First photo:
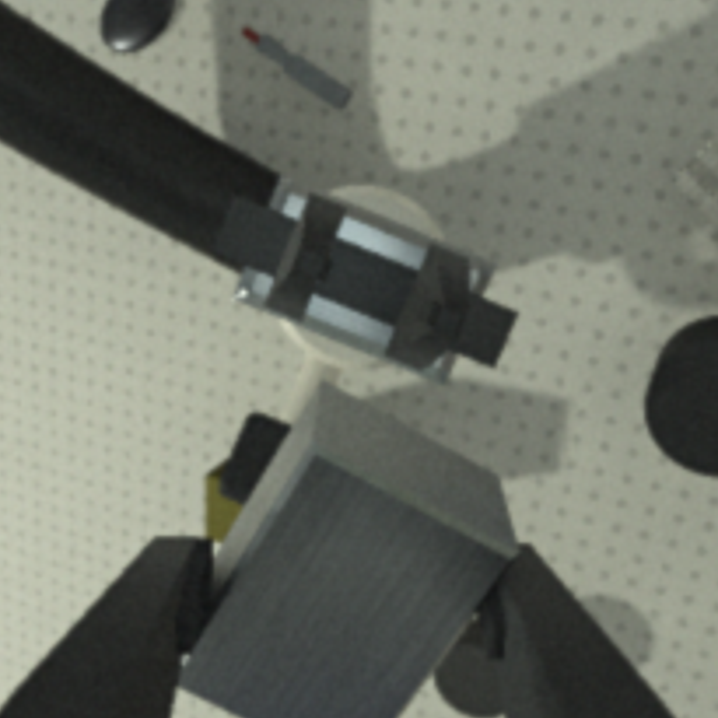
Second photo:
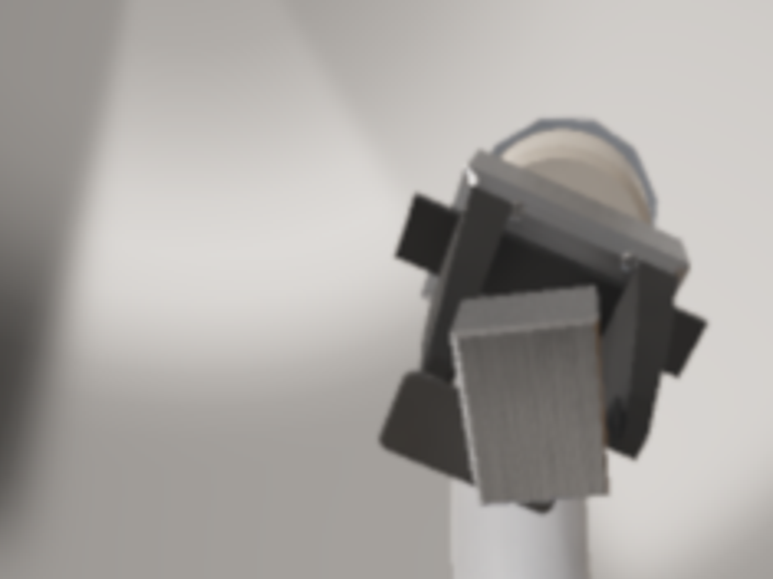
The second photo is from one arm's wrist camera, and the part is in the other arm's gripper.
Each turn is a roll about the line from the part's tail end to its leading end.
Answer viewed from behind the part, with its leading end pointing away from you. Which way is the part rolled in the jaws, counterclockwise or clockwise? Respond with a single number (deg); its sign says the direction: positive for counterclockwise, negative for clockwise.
-29
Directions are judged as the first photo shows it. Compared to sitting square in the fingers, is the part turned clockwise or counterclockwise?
Clockwise
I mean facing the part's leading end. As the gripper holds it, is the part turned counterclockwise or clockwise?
Counterclockwise
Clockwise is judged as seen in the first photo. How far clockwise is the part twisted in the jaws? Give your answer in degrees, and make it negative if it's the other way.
29
